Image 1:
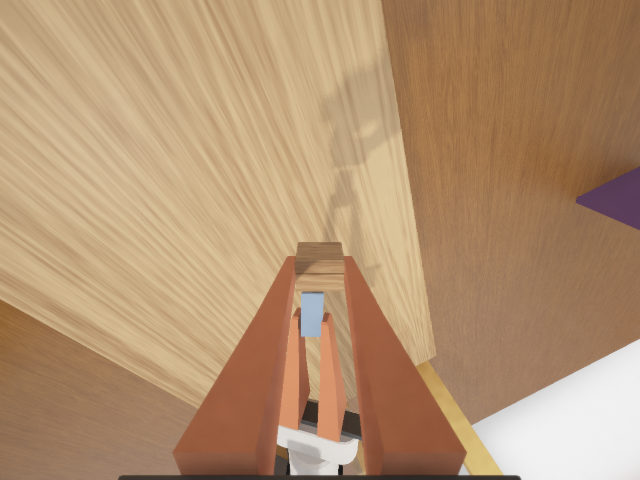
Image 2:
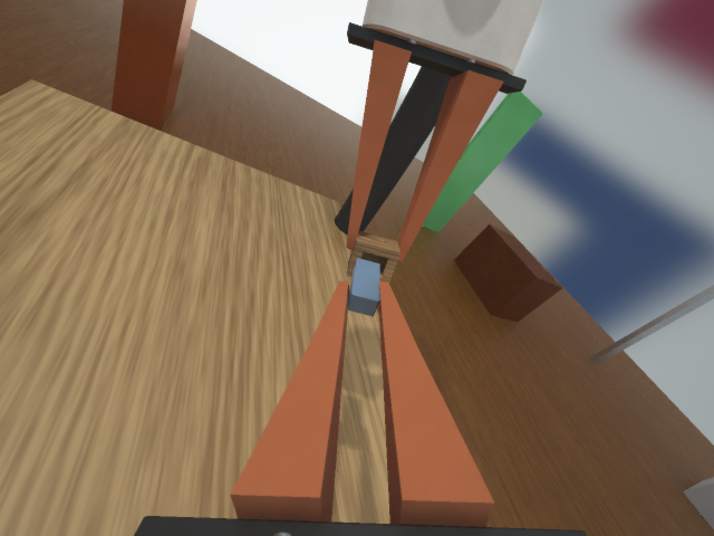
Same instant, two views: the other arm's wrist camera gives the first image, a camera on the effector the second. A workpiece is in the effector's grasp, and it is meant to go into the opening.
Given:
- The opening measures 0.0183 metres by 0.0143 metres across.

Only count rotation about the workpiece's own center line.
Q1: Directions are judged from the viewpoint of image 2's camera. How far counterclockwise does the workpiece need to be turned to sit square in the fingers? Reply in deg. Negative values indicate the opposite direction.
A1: 15
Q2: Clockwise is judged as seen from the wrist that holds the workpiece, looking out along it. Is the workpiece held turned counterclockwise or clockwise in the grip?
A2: clockwise
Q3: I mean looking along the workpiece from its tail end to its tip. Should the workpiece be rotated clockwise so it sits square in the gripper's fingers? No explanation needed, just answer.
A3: no
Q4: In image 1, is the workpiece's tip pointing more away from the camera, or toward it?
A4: toward
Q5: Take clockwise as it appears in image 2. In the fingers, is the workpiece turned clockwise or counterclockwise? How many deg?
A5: clockwise, 15°
